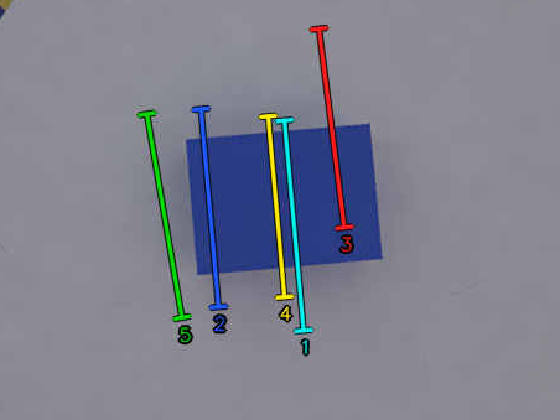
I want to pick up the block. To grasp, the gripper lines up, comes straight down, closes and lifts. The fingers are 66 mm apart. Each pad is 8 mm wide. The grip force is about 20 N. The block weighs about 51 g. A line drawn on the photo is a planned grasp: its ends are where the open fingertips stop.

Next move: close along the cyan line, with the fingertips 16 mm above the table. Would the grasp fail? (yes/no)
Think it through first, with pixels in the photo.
Open fingertips: (284, 120) and (303, 330)
Way in: clear.
The fingers overlap it by 9 mm from their tips.
Width at the pads: 40 mm
Once gripped, the pads press on it head-on.
Weight: about 51 g
Center of mass: (279, 199), 3 mm horizontally from the middle of where it's gripped
The pads can hold that.
Answer: no
